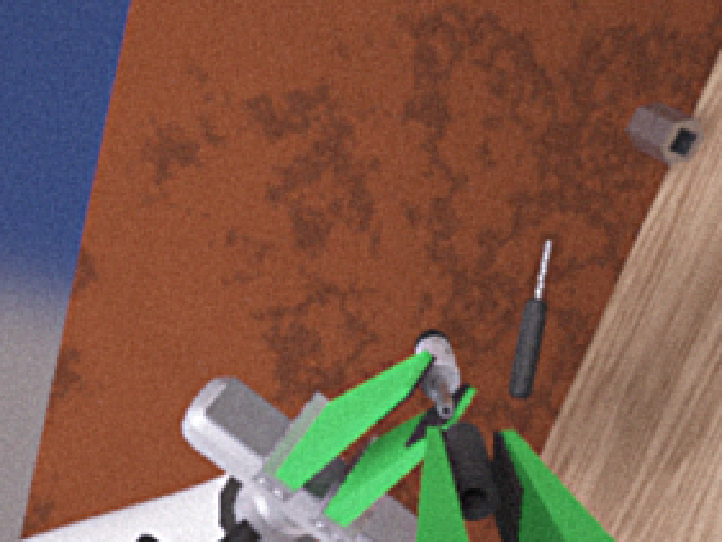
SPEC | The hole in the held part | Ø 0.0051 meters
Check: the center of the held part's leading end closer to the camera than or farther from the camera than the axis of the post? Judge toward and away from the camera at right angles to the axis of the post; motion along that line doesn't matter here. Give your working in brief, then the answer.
Leading end at [461, 441], post at [446, 411]
Gap along the axis ≈ 27.1 mm
Pushed straight on, it lands at [451, 402]
Its miss has a component of 7.2 px closer to the camera
Scale that way ≈ 3.51 px/mm
Offset = 7.2 / 3.51 = 2.1 mm
Answer: closer
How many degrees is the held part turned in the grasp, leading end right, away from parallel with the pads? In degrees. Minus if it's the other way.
0
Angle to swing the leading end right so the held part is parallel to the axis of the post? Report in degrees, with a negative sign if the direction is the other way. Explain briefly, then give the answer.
Leading end at [461, 441]
20 mm back along its center line: [470, 482]
If it were straight, that would be at [470, 478]
The difference has a component of 1.0 px left
At about 4.87 px/mm, that's 1.0 / 4.87 = 0.2 mm
Its back end leans asin(0.2 / 20) = 1° that way, so its leading end points right
Answer: -1
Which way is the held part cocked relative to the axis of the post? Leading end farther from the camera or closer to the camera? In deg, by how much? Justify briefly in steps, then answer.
If it were straight, the held part would be seen about 23° from end-on
It's seen about 26° from end-on
Its back end leans 26 - 23 = 3° farther from the camera, so its leading end points closer to the camera
Answer: 3 degrees closer
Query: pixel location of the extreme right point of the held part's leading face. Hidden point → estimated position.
[483, 436]
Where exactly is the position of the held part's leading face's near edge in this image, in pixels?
[456, 421]
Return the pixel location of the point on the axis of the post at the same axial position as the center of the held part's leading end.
[454, 451]
